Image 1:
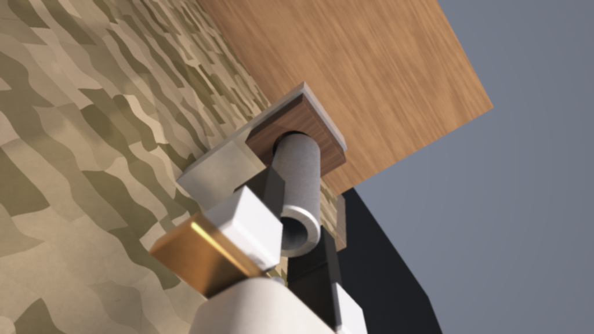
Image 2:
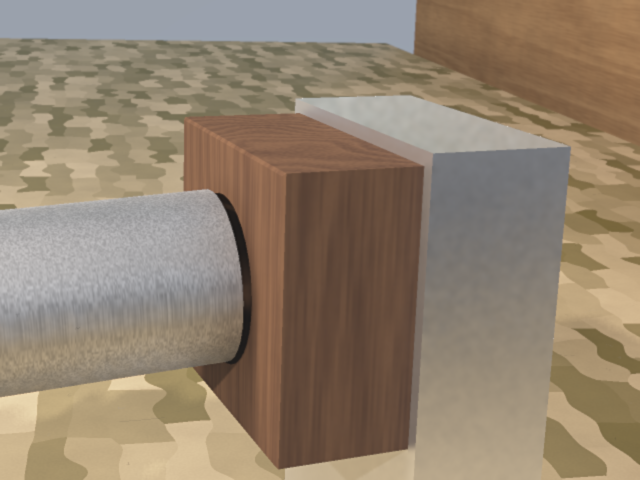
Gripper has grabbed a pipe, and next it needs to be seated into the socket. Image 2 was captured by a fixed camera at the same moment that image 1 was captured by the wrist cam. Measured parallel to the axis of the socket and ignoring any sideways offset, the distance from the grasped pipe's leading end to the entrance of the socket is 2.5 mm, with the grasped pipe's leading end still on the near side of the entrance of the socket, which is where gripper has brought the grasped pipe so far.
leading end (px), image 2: (215, 275)
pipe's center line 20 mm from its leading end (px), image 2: (110, 289)
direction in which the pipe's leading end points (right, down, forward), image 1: [0.07, -0.48, 0.87]
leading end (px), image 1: (298, 154)
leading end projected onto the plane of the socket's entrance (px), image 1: (298, 152)
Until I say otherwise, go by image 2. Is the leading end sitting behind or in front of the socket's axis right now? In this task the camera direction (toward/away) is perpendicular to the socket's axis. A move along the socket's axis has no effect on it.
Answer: in front
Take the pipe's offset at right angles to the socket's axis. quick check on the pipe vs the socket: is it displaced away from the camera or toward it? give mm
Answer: toward the camera, 3 mm
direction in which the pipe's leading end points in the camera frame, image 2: [0.92, -0.11, 0.37]
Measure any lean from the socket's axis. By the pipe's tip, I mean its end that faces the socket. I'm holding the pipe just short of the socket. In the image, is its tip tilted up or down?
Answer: Up
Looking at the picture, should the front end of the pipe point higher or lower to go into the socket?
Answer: lower
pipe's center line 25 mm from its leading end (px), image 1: (295, 171)
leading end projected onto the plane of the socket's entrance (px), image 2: (227, 274)
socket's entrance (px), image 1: (294, 151)
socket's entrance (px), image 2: (222, 278)
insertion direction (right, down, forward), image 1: [0.04, -0.47, 0.88]
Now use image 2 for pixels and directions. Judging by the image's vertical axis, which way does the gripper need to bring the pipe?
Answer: Down
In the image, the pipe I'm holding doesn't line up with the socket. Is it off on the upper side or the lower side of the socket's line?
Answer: upper
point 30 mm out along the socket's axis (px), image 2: (65, 292)
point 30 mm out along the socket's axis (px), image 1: (292, 170)
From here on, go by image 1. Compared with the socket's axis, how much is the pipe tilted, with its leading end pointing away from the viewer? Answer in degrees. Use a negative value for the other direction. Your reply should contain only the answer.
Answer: -1.5
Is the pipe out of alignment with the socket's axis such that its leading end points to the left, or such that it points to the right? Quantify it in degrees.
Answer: right, 2.1°
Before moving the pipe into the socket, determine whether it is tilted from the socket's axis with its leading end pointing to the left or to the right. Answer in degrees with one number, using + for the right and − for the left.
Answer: 2.1
